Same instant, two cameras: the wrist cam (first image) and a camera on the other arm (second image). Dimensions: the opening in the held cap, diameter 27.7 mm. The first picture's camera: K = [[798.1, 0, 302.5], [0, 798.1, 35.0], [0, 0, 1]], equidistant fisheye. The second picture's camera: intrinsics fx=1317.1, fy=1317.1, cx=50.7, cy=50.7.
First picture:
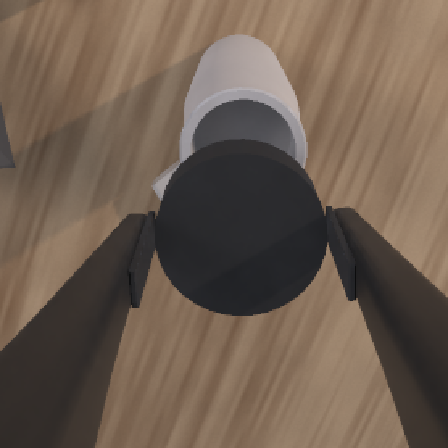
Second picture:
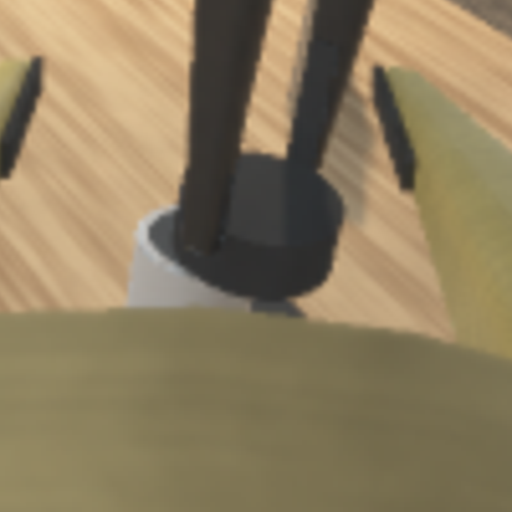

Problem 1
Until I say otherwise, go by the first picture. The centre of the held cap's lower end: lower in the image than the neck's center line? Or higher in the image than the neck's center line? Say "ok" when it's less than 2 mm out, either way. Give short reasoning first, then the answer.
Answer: Leading end at [240, 216], neck at [243, 151]
Gap along the axis ≈ 4.4 mm
Pushed straight on, it lands at [240, 210]
Its miss has a component of 58.9 px toward the bottom of the picture
Scale that way ≈ 4.7 px/mm
Offset = 58.9 / 4.7 = 12.5 mm
=> lower
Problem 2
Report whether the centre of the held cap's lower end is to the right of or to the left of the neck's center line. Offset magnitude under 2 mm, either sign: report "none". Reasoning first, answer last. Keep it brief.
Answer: Leading end at [240, 216], neck at [243, 151]
Gap along the axis ≈ 4.4 mm
Pushed straight on, it lands at [240, 210]
Its miss has a component of 4.1 px to the left
Scale that way ≈ 4.88 px/mm
Offset = 4.1 / 4.88 = 0.8 mm
=> none
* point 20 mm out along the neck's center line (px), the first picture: [244, 175]
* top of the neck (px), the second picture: [199, 238]
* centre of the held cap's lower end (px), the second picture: [251, 250]
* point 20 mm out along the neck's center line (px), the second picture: [213, 158]
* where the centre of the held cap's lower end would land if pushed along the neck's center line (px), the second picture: [247, 268]
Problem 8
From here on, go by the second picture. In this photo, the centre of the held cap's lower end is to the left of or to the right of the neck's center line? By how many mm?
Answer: right, 10.7 mm
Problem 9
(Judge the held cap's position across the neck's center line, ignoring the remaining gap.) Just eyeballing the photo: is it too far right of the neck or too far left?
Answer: It's too far right.
